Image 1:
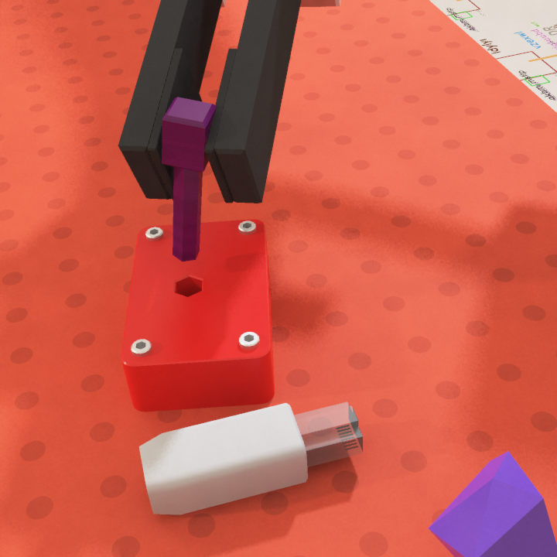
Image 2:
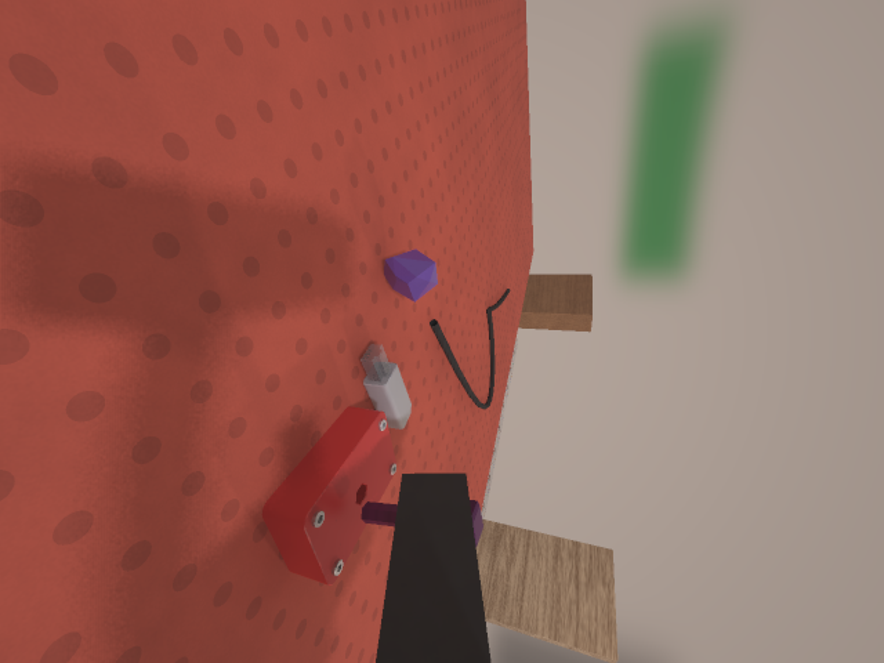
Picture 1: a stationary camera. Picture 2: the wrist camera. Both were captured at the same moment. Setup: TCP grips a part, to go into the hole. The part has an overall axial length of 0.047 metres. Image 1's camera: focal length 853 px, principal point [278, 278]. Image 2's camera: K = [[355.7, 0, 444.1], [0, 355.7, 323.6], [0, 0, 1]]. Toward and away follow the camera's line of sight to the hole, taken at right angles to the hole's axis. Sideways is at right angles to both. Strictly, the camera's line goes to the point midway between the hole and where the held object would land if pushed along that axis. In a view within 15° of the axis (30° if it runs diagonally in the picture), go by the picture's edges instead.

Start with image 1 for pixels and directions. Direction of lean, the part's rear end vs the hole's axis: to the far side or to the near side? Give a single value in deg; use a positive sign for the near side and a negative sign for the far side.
3

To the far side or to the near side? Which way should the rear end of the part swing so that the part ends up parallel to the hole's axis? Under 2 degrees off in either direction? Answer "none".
Far side

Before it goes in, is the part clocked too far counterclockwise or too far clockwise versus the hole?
clockwise

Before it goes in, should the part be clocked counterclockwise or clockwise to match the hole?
counterclockwise

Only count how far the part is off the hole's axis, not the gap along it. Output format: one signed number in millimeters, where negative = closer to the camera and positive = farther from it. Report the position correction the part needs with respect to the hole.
-6.9
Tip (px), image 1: [186, 253]
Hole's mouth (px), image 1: [188, 285]
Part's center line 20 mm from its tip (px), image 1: [187, 197]
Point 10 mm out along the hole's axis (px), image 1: [183, 258]
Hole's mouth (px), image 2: [361, 494]
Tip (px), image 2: [366, 512]
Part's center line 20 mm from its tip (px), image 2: [410, 517]
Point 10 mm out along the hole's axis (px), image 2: [382, 499]
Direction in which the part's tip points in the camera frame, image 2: [-0.93, 0.10, 0.37]
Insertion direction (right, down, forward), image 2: [-0.94, -0.05, 0.33]
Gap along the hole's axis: 6.3 mm
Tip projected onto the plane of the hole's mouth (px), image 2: [353, 508]
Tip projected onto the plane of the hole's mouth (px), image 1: [188, 269]
